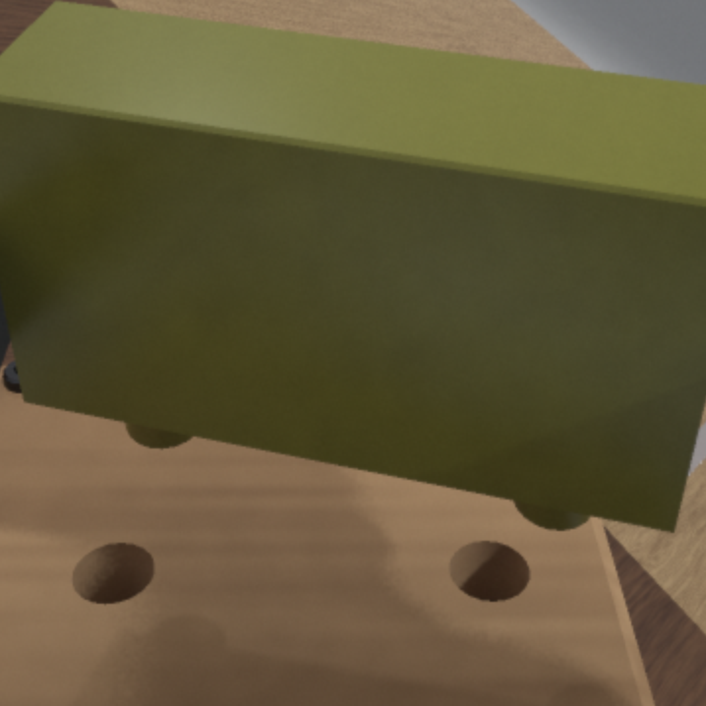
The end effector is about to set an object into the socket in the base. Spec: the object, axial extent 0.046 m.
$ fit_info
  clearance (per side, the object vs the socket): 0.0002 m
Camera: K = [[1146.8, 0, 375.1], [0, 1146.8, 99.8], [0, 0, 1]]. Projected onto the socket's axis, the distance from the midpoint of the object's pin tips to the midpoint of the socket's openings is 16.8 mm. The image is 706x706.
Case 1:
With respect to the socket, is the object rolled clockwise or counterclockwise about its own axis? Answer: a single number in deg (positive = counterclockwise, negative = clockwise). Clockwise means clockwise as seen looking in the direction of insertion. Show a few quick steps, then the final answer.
Across its leading end, its midline runs from (130, 414) to (594, 506)
Matched to the socket, that would run from (113, 459) to (591, 457)
So it's rolled about 14° clockwise
Answer: -14
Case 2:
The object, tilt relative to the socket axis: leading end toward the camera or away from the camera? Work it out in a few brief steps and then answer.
If it were straight, the object would be seen about 51° from end-on
It's seen about 40° from end-on
Its back end leans 51 - 40 = 11° toward the camera, so its leading end points away from the camera
Answer: away
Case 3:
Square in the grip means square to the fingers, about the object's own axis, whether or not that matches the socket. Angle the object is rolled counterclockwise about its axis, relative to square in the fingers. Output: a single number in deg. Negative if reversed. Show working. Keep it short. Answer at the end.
Across its leading end, its midline runs from (130, 414) to (594, 506)
Square in the fingers, that would run from (113, 458) to (591, 458)
So it's rolled about 14° clockwise
Answer: -14
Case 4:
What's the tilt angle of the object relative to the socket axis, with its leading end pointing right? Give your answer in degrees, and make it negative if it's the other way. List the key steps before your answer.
Leading end at (353, 458)
30 mm back along its center line: (354, 235)
If it were straight, that would be at (355, 202)
The difference has a component of 1.8 px left
At about 10.74 px/mm, that's 1.8 / 10.74 = 0.2 mm
Its back end leans asin(0.2 / 30) = 0° that way
Answer: 0
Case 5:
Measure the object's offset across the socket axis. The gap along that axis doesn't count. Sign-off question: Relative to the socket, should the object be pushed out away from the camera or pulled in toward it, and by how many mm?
Out away from the camera, 1.7 mm
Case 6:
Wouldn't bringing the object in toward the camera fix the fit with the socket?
No
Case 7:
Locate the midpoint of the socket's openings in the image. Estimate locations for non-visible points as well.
(302, 571)
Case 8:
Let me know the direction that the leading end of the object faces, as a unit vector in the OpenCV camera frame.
[-0.01, 0.84, 0.54]
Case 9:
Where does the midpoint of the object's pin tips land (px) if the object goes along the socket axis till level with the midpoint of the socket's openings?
(352, 582)
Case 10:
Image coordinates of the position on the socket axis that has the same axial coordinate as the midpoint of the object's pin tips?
(300, 448)
